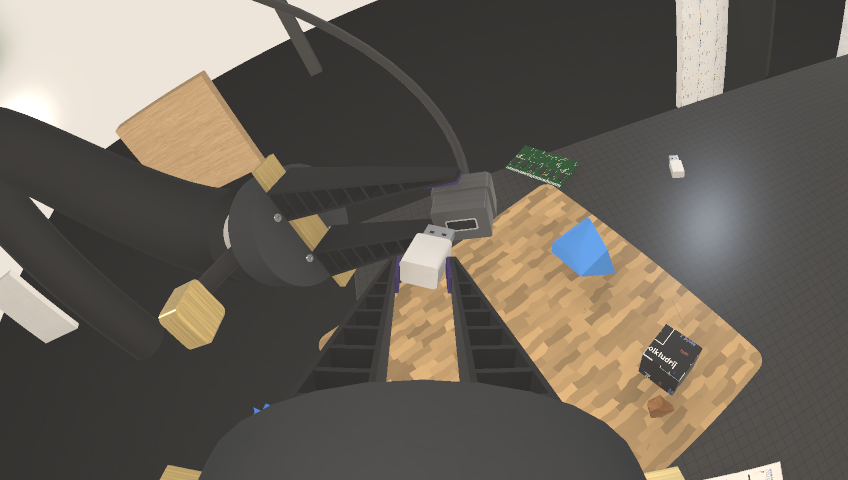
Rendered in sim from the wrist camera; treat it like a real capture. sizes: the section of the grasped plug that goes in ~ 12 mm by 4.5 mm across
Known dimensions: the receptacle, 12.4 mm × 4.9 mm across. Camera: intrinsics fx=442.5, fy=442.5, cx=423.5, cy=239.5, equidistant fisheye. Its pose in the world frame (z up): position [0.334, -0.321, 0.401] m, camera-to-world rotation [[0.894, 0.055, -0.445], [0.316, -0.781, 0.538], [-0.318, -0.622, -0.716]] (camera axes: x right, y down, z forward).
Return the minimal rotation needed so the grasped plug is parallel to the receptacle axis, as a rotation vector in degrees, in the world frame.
[12, 4, 6]
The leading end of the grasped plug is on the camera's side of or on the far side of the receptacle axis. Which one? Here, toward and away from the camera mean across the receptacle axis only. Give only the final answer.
far side
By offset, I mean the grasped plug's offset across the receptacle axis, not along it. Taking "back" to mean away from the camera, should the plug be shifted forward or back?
forward
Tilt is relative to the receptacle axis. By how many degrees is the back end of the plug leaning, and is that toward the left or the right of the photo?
10°, toward the left.
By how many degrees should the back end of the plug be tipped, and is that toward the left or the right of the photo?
10°, toward the right.
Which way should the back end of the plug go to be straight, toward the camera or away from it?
Away from the camera, by 9°.
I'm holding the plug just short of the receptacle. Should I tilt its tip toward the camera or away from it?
Toward the camera.
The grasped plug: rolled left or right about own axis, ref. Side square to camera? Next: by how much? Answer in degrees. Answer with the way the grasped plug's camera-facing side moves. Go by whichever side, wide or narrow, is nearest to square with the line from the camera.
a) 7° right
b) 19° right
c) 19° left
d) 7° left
c
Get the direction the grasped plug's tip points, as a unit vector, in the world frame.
[-0.11, 0.94, -0.33]
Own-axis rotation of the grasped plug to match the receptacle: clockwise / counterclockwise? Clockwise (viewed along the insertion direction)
counterclockwise
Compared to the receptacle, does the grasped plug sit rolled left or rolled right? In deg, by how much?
right, 16°
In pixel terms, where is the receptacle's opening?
(461, 225)
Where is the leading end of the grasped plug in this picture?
(441, 230)
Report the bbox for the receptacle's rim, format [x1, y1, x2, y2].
[446, 219, 476, 230]
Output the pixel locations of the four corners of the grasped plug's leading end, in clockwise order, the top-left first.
(428, 223), (455, 229), (454, 238), (427, 232)
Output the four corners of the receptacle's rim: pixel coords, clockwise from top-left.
(446, 222), (474, 219), (476, 227), (449, 230)
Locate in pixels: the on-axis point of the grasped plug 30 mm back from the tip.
(420, 271)
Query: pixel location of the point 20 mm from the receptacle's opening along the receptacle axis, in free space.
(457, 258)
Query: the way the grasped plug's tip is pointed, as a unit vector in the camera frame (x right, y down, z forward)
[0.30, -0.53, 0.79]
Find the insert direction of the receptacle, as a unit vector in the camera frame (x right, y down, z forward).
[0.14, -0.69, 0.71]
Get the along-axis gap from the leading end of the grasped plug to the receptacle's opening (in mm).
1.4 mm
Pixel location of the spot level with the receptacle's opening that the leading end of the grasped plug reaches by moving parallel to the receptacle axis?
(441, 228)
